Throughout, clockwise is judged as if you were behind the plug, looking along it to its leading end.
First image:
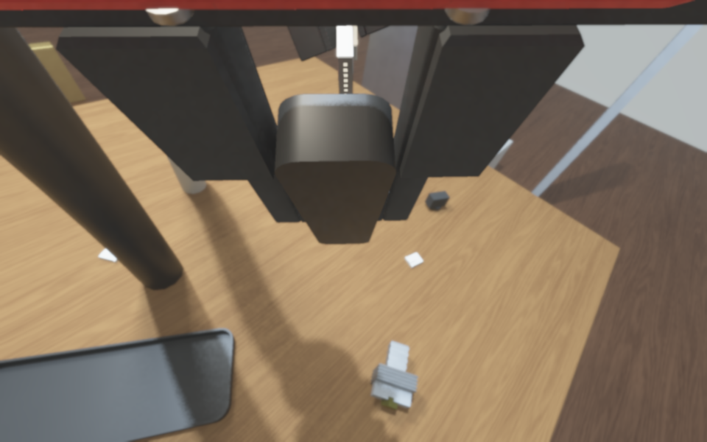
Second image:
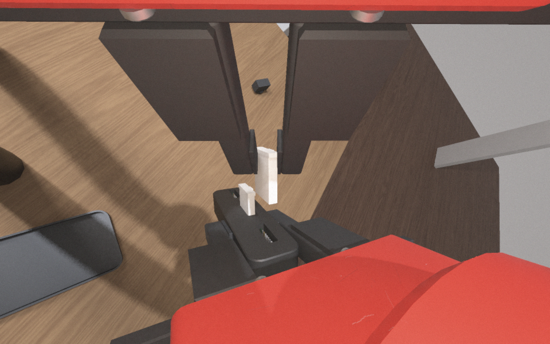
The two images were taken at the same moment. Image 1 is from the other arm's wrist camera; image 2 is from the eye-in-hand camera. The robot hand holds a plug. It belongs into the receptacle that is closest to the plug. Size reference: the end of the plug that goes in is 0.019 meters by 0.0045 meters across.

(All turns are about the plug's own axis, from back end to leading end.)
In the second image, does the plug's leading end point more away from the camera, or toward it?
away
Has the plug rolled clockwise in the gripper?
no
